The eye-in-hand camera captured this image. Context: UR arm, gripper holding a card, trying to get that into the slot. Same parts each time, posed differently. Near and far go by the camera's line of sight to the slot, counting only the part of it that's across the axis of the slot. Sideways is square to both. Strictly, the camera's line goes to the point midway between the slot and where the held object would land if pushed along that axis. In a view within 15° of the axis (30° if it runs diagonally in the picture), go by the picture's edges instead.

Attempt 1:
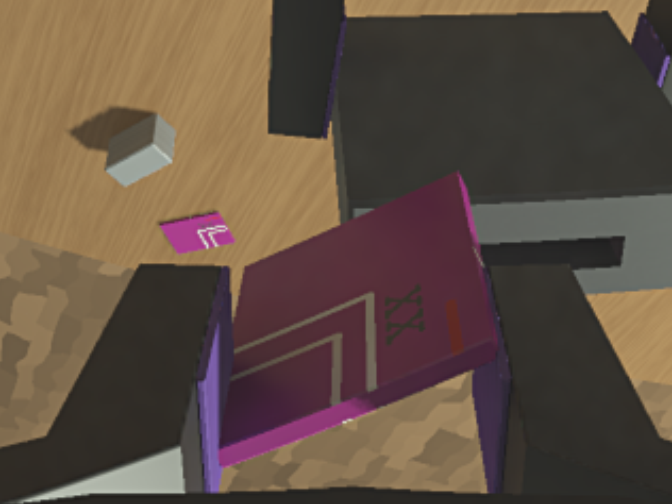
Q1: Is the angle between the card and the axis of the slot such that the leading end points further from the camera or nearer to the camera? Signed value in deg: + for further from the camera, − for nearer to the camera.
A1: 8

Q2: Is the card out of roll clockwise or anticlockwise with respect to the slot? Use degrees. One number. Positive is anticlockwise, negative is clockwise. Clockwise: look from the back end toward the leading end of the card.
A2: 27

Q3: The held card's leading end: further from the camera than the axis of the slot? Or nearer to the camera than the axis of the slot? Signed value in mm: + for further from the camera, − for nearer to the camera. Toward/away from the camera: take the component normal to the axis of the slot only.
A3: -12

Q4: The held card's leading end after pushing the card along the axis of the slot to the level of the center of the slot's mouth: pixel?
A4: [350, 200]

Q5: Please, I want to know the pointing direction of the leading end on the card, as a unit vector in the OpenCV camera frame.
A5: [0.02, -0.21, 0.98]

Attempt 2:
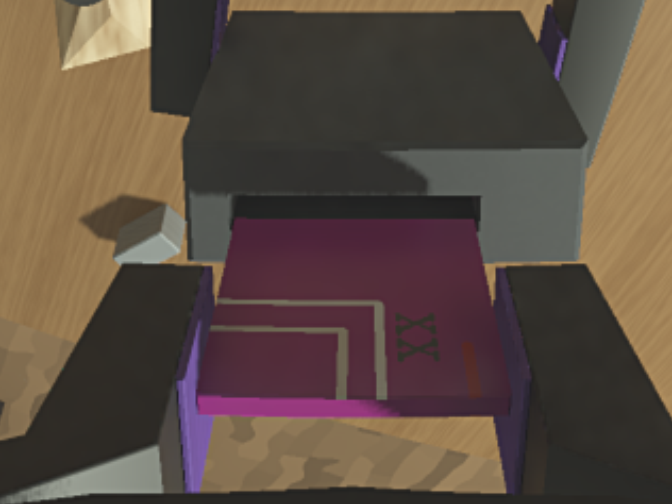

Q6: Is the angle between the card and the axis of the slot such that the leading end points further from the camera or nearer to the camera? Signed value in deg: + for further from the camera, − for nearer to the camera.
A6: 0

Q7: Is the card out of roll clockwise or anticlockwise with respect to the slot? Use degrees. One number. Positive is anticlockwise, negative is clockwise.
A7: 0

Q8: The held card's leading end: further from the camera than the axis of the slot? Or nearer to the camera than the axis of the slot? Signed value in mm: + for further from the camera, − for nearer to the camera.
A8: 0

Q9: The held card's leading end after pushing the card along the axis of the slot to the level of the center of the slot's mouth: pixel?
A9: [354, 214]

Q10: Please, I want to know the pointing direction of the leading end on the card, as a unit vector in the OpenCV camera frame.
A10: [0.02, -0.21, 0.98]

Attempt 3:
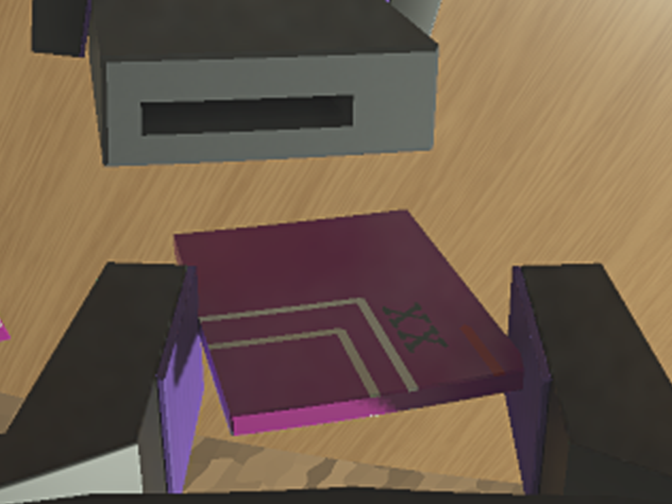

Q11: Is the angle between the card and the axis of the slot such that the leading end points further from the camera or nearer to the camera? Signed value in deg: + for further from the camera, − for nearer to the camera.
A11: -1

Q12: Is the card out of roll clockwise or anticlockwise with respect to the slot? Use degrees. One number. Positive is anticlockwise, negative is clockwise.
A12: 2

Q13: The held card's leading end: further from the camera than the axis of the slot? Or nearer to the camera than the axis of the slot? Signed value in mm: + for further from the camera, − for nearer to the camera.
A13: 3

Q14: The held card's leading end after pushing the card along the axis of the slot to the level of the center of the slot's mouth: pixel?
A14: [247, 139]

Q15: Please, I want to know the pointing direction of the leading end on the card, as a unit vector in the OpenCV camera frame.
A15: [-0.25, -0.20, 0.95]

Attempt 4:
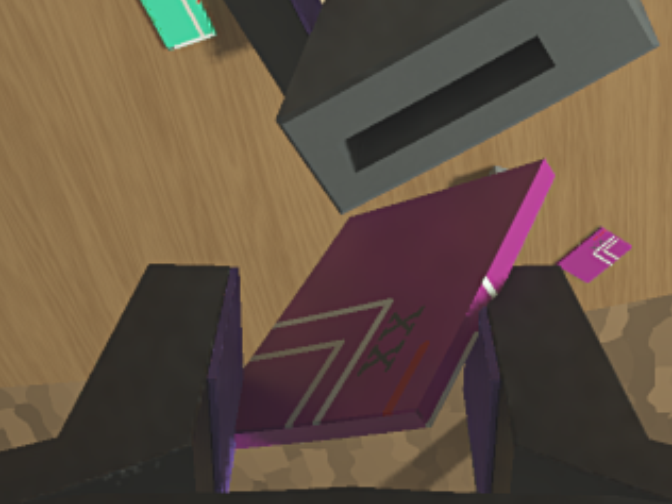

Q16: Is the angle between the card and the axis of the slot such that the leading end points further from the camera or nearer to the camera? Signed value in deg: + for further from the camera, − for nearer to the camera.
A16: -13

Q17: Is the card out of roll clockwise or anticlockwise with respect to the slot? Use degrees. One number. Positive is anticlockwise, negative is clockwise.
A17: 0

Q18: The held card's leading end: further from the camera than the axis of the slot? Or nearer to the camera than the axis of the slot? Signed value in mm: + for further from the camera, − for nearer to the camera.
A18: 2

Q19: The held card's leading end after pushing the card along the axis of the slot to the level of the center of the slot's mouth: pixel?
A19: [451, 123]

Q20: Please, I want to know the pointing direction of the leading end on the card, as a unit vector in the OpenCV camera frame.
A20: [0.42, -0.43, 0.80]

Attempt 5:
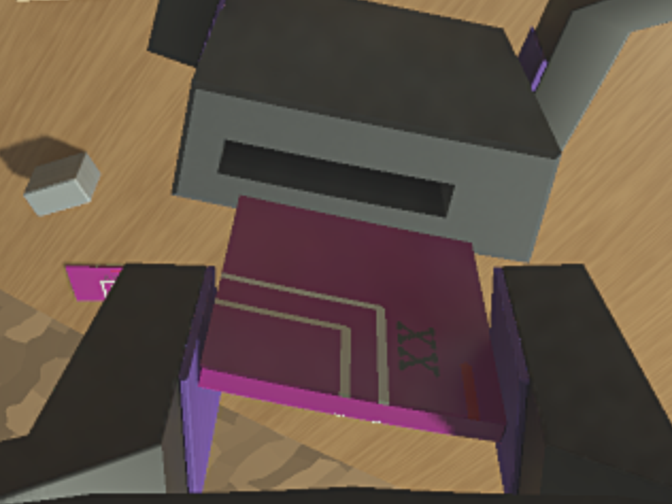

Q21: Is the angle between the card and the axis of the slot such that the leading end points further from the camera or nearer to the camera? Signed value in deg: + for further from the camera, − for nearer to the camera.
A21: 0

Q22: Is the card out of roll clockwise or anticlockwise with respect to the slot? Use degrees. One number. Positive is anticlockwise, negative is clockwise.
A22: -1

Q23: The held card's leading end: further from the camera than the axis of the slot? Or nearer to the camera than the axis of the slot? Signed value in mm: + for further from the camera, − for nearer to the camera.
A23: 0

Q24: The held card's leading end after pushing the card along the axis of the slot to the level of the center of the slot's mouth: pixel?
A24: [353, 180]

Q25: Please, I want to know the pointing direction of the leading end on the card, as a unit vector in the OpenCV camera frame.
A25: [0.02, -0.21, 0.98]

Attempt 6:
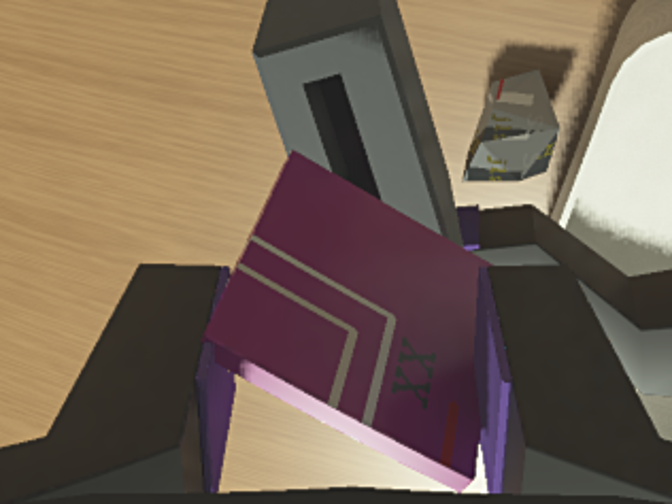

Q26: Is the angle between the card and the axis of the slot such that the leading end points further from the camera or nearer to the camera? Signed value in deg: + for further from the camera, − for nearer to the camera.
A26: -4

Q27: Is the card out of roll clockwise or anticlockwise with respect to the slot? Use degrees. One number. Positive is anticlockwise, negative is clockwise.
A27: 43

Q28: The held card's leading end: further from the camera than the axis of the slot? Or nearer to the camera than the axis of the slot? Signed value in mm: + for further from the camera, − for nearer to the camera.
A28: -1

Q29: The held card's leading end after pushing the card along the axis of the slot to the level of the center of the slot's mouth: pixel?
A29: [389, 179]

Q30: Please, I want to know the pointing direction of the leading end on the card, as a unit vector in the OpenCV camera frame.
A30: [0.18, -0.29, 0.94]
